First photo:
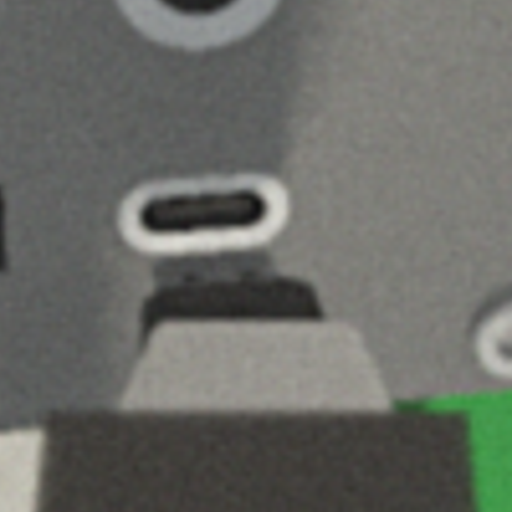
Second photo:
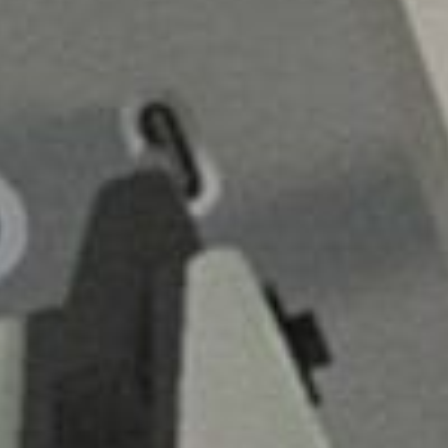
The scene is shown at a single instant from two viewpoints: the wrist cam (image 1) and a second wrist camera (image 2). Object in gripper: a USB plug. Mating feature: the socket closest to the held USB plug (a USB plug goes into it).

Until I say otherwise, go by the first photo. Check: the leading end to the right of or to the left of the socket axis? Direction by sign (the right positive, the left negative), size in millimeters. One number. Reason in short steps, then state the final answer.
Leading end at (213, 267), socket at (203, 212)
Gap along the axis ≈ 6.7 mm
Pushed straight in, it lands at (200, 212)
Its miss has a component of 3.3 px to the left
Scale that way ≈ 14.86 px/mm
Offset = 3.3 / 14.86 = 0.2 mm
=> -0.2
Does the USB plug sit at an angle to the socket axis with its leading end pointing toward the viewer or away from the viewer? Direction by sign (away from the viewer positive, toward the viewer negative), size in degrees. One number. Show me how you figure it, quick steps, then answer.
If it were straight, the USB plug would be seen about 34° from end-on
It's seen about 30° from end-on
Its rear end leans 34 - 30 = 4° toward the viewer, so its leading end points away from the viewer
=> 4
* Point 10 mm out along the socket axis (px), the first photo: (224, 295)
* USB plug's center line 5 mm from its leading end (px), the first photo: (224, 305)
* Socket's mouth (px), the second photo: (170, 153)
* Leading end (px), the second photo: (167, 193)
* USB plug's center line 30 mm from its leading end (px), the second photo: (118, 409)
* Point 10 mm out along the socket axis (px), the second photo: (164, 210)
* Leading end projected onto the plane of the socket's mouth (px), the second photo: (171, 155)
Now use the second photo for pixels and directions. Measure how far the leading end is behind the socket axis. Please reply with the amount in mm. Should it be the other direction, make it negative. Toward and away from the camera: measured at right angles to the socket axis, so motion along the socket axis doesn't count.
0.2
